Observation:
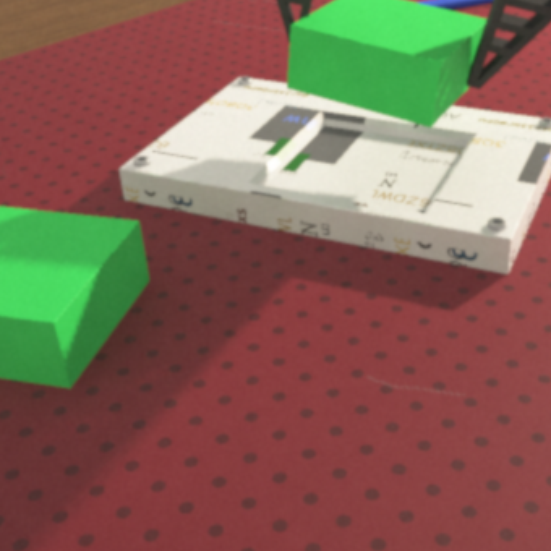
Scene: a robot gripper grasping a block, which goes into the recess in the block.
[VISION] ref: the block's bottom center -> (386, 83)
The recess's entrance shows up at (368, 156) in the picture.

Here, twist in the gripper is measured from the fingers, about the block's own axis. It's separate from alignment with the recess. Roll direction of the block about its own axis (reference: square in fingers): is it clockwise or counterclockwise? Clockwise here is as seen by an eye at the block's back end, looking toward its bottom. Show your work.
Across its bottom, its midline runs from (320, 65) to (456, 101)
Square in the fingers, that would run from (313, 75) to (459, 91)
So it's rolled about 21° clockwise
Final answer: Clockwise

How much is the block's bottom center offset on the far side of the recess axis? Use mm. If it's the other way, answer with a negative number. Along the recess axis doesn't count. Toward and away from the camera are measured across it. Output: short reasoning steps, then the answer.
Bottom at (386, 83), recess at (368, 156)
Gap along the axis ≈ 24.4 mm
Pushed straight in, it lands at (386, 151)
Its miss has a component of 5.5 px away from the camera
Scale that way ≈ 1.33 px/mm
Offset = 5.5 / 1.33 = 4.1 mm
Final answer: +4.1

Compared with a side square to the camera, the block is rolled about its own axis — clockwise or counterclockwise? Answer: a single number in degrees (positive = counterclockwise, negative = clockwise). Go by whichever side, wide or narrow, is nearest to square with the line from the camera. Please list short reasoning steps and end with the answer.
Across its bottom, its midline runs from (320, 65) to (456, 101)
Square to the camera, that would run from (313, 74) to (459, 92)
So it's rolled about 19° clockwise
Final answer: -19

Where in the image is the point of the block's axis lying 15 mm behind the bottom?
(392, 38)

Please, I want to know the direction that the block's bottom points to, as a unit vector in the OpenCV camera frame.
[-0.10, 0.84, 0.54]

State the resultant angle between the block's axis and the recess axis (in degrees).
7
